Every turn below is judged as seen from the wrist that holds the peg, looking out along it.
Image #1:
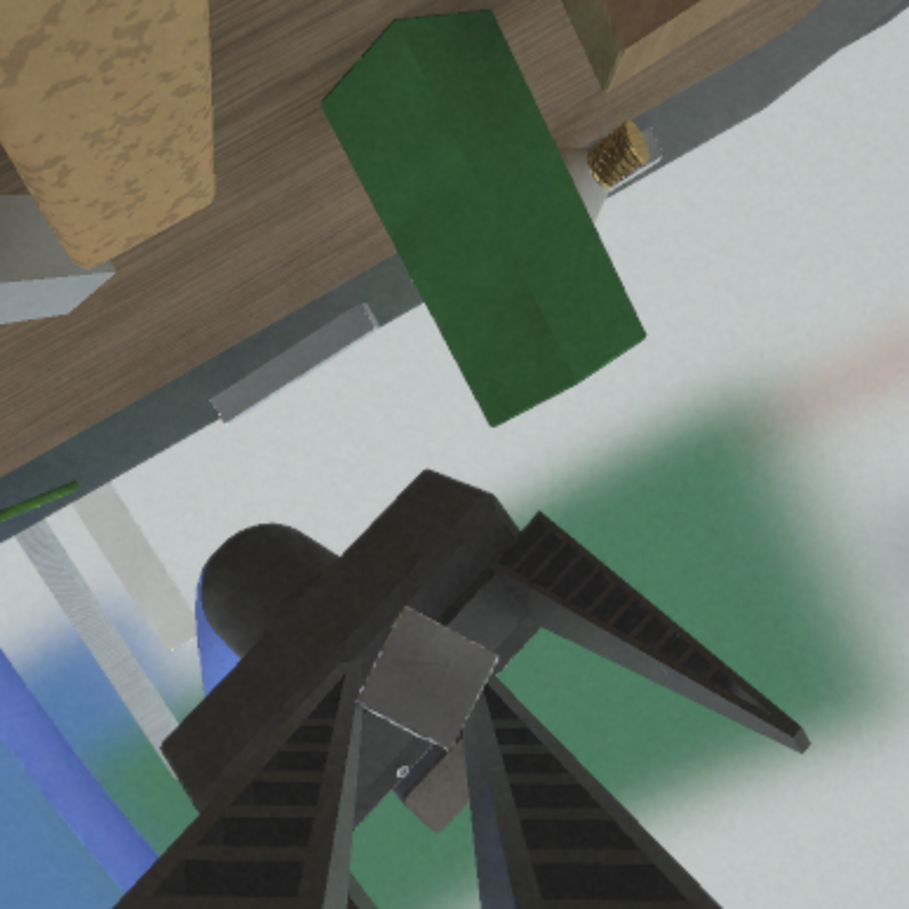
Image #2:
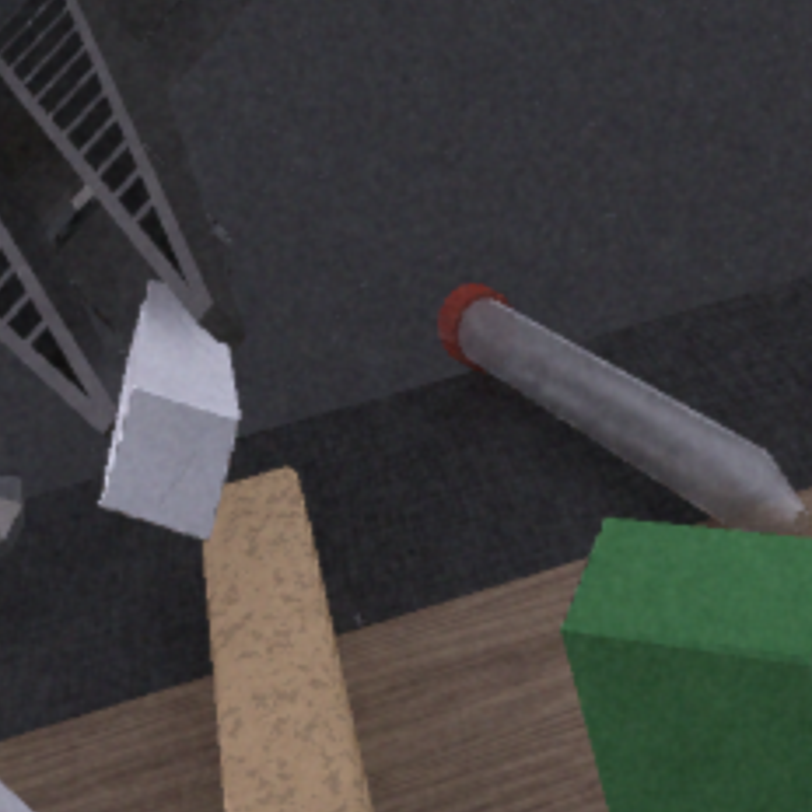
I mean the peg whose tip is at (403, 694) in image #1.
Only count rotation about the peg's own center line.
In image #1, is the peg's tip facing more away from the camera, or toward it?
Away

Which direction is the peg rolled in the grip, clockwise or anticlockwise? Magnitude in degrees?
27° clockwise
